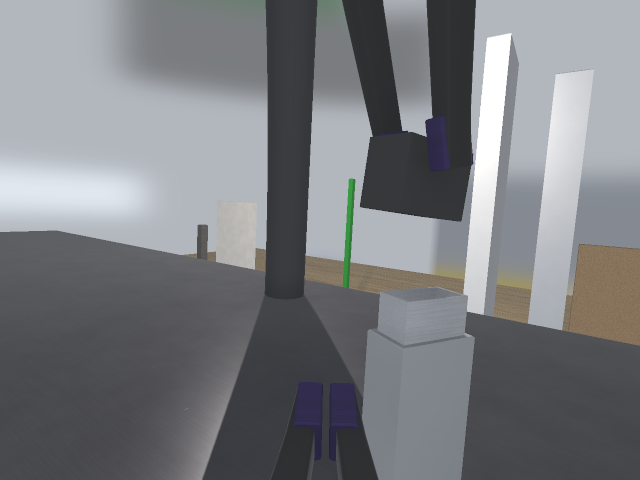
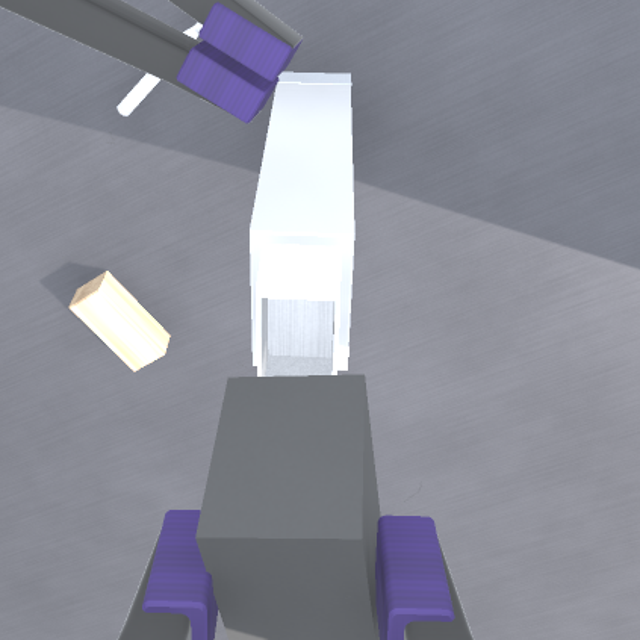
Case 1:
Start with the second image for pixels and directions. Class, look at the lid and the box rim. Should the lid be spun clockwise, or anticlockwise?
clockwise
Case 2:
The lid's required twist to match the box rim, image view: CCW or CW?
CW
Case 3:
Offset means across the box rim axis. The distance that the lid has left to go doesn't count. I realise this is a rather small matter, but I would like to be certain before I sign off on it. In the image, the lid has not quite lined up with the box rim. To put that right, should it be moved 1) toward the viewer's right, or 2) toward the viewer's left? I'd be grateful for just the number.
2
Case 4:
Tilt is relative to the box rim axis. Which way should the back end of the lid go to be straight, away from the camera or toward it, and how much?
Toward the camera, 5 degrees.
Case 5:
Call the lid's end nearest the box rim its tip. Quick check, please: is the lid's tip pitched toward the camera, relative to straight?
Yes
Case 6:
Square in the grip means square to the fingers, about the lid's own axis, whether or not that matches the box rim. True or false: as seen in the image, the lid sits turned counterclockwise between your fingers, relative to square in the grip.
True
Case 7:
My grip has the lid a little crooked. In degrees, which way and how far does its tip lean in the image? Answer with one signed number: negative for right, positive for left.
-2°
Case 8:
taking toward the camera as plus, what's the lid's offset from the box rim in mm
+7.5 mm
